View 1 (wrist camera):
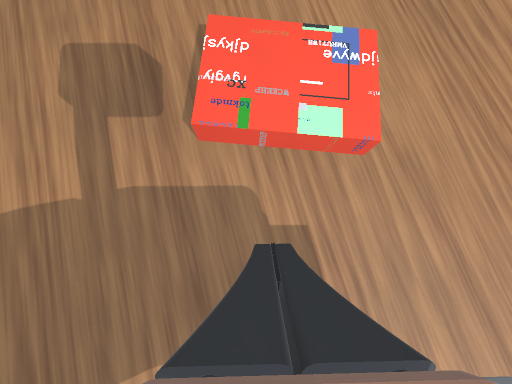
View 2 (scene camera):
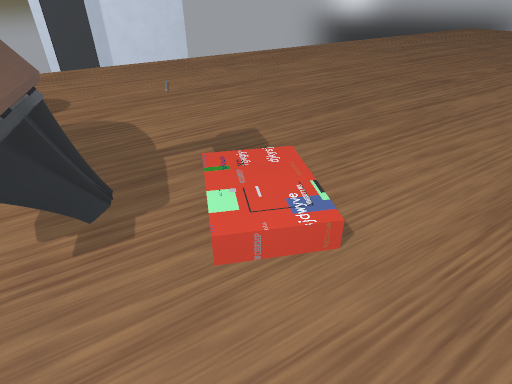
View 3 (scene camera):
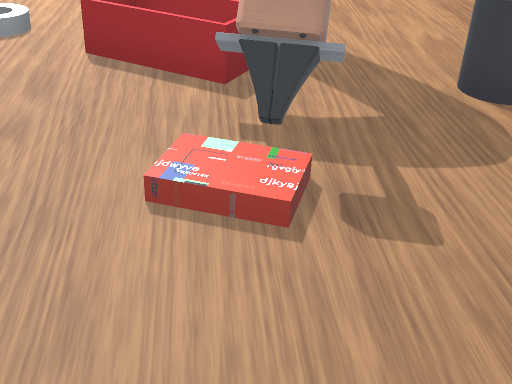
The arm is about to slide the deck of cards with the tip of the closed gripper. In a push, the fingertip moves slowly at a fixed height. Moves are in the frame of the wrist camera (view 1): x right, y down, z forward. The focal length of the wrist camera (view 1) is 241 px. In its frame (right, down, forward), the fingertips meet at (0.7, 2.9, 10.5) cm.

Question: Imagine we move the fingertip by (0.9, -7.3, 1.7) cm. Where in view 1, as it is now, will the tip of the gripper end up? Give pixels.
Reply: (287, 104)

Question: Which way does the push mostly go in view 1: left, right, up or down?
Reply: up

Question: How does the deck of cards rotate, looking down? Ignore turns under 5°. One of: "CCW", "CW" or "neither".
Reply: neither

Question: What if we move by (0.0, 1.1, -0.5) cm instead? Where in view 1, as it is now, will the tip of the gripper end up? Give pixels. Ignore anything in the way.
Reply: (272, 287)

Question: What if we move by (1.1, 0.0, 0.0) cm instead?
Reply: (296, 257)

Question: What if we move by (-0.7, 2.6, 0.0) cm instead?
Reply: (255, 318)

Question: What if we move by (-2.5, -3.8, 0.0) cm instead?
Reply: (214, 170)

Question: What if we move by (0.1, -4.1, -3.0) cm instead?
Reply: (281, 153)
